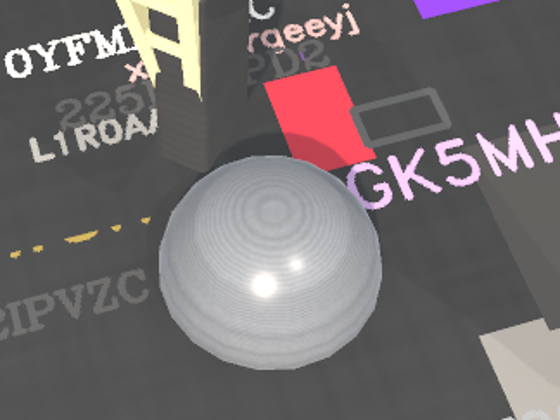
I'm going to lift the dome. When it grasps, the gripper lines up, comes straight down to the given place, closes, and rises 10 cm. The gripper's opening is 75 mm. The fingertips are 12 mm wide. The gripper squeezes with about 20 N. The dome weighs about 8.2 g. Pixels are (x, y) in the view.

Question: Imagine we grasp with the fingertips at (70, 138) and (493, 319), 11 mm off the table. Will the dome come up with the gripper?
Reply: No
